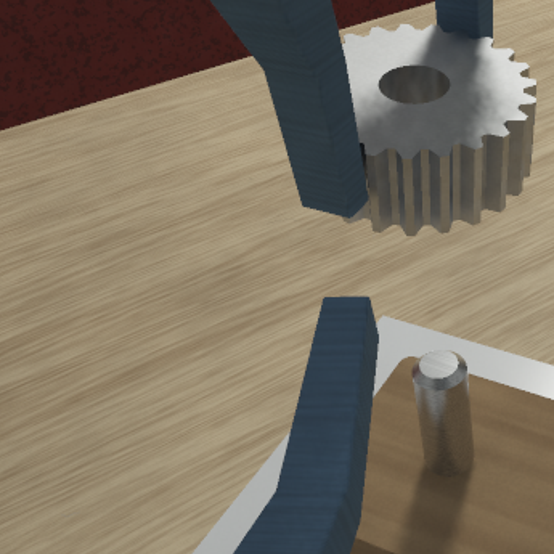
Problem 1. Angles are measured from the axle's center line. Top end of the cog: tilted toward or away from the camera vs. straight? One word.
toward
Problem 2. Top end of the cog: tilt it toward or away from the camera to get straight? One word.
away
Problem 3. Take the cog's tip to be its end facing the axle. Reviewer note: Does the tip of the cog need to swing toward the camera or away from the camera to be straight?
The tip needs to swing 6° toward the camera.
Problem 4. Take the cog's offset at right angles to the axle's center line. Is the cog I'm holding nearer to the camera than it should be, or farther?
It's farther than it should be.
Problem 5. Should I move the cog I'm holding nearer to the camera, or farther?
I should move it nearer.
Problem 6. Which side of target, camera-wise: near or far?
Far.
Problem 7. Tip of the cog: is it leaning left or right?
Left.
